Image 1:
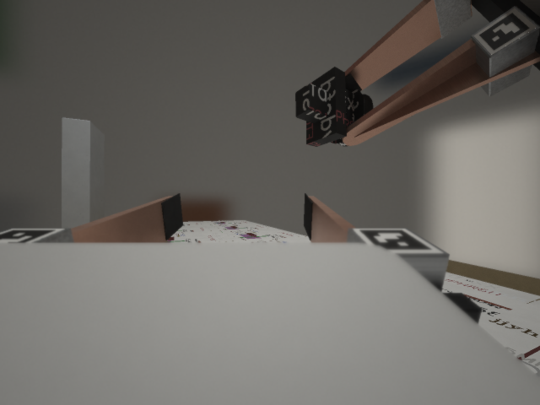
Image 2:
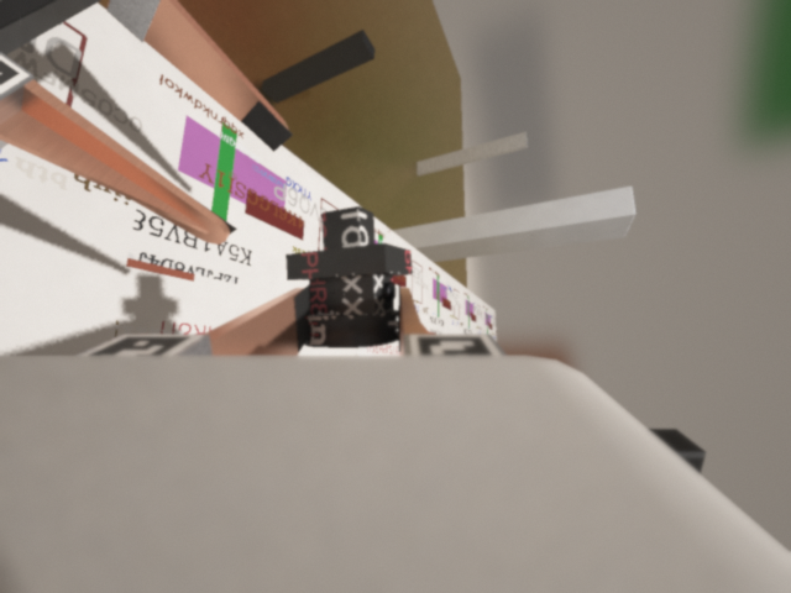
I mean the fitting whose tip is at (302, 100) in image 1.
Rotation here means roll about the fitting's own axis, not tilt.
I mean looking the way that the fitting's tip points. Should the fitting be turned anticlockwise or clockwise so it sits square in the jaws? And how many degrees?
Clockwise, 23 degrees

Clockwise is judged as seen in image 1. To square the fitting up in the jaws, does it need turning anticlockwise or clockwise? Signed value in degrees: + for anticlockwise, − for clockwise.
23

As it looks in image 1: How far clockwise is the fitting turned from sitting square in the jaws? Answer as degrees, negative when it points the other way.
23
